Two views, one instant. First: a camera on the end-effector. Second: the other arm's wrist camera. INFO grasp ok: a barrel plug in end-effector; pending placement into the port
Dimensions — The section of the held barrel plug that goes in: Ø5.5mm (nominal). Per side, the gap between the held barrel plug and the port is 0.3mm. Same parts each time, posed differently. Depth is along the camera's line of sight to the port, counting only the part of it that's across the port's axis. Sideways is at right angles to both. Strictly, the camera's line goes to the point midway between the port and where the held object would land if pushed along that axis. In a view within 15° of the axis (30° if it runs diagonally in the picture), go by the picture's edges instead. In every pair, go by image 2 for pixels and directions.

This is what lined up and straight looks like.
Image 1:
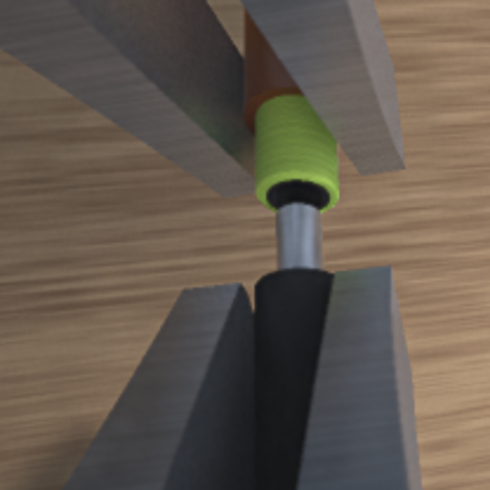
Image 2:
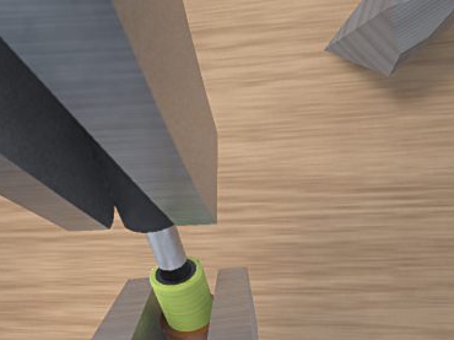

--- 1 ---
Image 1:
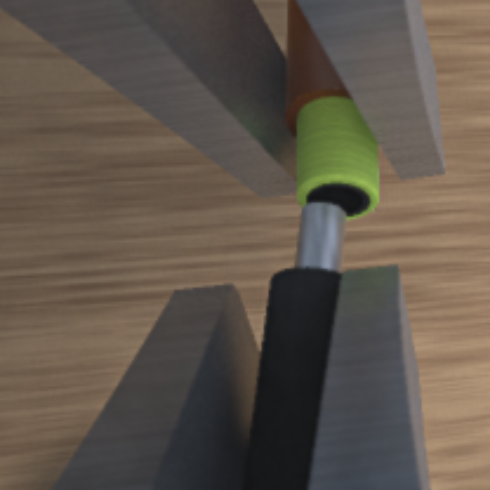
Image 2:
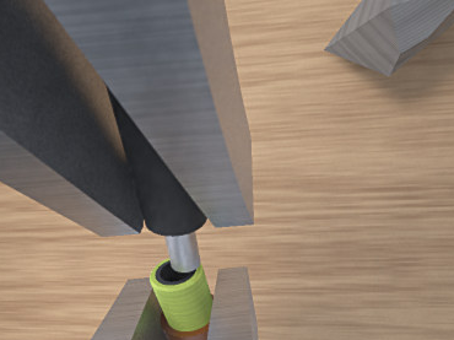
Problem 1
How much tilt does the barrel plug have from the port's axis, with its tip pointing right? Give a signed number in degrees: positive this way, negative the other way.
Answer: -5.0
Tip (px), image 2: (186,266)
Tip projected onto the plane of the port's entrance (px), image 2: (187,267)
